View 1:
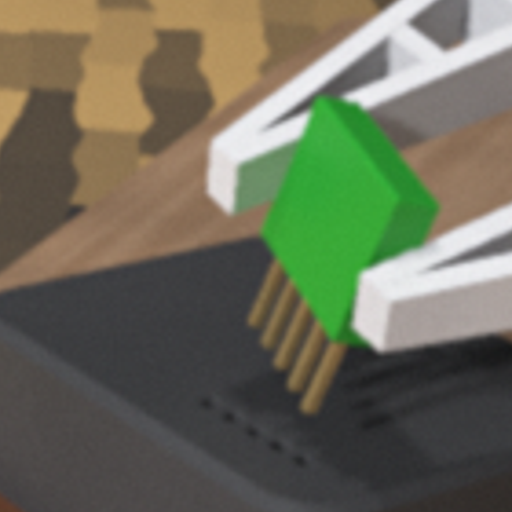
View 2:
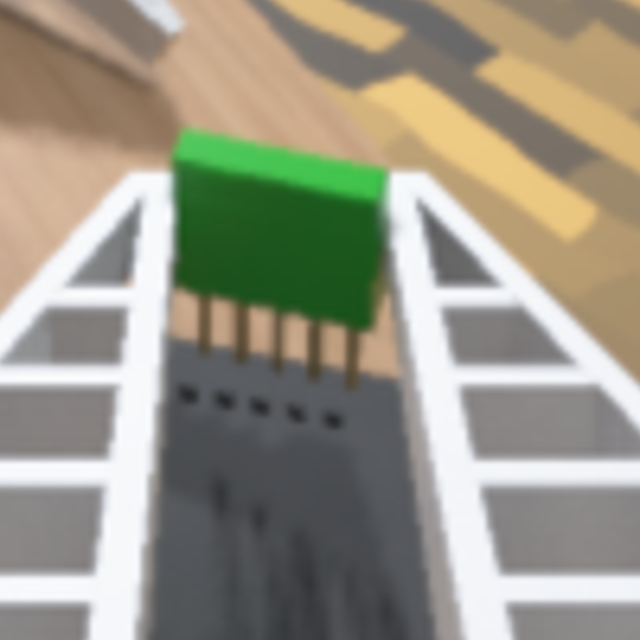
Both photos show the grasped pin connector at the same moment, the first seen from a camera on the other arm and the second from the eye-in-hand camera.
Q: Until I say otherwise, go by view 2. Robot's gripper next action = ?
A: Tilt the grasped pin connector's top 12° to the right and 10° away from the viewer, pivoting on its bottom. Roll it 17° anticlockwise, as seen from its top. Move the grasped pin connector 2.0 mm away from the viewer. Then push it straight in.
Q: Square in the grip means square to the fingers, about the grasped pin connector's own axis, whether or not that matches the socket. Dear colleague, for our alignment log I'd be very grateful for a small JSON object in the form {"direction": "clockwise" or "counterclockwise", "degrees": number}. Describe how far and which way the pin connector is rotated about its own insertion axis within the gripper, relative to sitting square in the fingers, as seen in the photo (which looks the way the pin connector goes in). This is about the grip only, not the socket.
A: {"direction": "clockwise", "degrees": 17}
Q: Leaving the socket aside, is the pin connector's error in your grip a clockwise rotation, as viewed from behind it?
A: Yes
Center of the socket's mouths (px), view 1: (255, 430)
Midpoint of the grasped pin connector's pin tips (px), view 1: (280, 366)
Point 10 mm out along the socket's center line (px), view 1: (267, 337)
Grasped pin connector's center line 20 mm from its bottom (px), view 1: (358, 192)
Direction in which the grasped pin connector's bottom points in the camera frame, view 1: [-0.24, 0.80, 0.55]
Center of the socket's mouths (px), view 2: (261, 406)
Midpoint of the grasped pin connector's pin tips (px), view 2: (277, 368)
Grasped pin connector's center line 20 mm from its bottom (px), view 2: (279, 205)
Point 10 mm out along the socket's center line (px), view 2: (287, 324)
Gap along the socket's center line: 6.5 mm
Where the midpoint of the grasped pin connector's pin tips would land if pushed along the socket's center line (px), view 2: (260, 422)
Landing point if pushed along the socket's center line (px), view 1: (272, 426)
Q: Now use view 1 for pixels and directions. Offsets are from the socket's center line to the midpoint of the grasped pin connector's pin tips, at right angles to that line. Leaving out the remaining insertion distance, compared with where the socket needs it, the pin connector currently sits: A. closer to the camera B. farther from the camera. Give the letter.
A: B
